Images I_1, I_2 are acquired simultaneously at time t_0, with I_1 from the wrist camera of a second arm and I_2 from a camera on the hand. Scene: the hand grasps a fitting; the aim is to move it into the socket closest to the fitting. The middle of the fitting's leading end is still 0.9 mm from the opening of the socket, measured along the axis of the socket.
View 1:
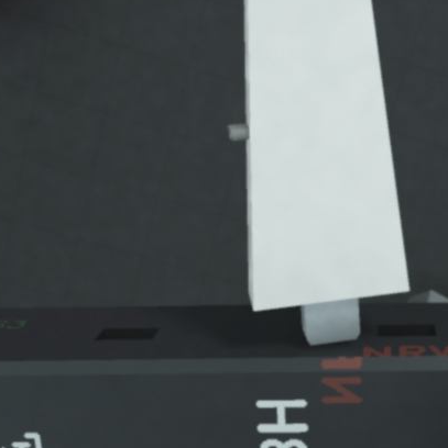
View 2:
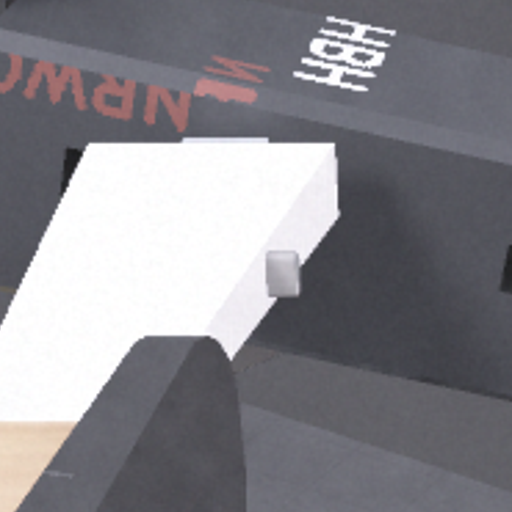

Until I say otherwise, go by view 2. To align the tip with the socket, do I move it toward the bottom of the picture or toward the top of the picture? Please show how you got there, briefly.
Tip at x=229, y=155, socket at x=108, y=181
Gap along the axis ≈ 0.9 mm
Pushed straight in, it lands at x=232, y=150
Its miss has a component of 33.2 px toward the top of the picture
Scale that way ≈ 14.2 px/mm
Offset = 33.2 / 14.2 = 2.3 mm
=> down

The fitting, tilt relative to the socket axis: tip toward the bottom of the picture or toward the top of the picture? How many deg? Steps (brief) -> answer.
Tip at x=229, y=155
30 mm back along its center line: x=120, y=333
If it were straight, that would be at x=96, y=372
The difference has a component of 39.1 px toward the top of the picture
At about 17.16 px/mm, that's 39.1 / 17.16 = 2.3 mm
Its back end leans asin(2.3 / 30) = 4° that way, so its tip points toward the bottom of the picture
=> 4° down

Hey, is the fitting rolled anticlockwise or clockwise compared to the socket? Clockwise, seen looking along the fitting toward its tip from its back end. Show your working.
Across its tip, its midline runs from x=194, y=155 to x=265, y=155
Matched to the socket, that would run from x=194, y=147 to x=265, y=162
So it's rolled about 13° anticlockwise
=> anticlockwise
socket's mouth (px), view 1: x=406, y=330
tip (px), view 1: x=331, y=337
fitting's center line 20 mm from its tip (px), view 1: x=317, y=140
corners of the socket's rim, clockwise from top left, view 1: x=377, y=325, x=434, y=324, x=436, y=335, x=377, y=336
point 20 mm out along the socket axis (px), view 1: x=405, y=138
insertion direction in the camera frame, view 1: [0.02, 0.95, 0.33]
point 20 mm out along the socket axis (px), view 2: x=10, y=317
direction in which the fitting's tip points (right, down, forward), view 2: [-0.01, -0.32, 0.95]
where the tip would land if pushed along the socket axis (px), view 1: x=331, y=345

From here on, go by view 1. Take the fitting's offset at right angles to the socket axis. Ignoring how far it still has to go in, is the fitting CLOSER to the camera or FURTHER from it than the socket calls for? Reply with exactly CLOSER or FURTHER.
CLOSER

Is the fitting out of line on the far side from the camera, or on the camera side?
On the camera side, 4.0 mm.
